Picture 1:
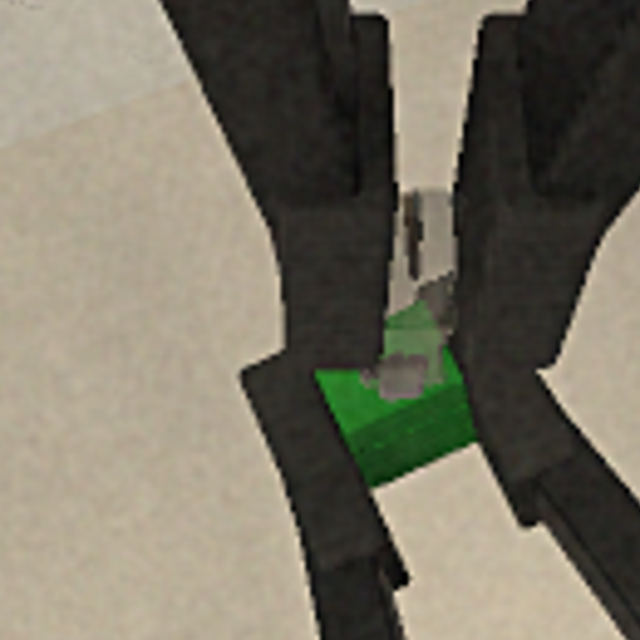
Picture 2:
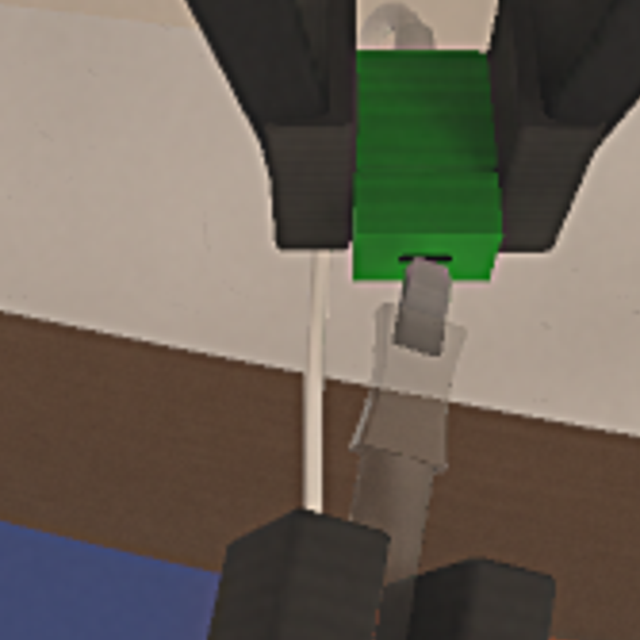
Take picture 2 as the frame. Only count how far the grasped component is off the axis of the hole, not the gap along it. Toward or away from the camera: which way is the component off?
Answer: Toward the camera
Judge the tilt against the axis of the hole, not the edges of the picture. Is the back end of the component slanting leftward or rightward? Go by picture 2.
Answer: It slants leftward.
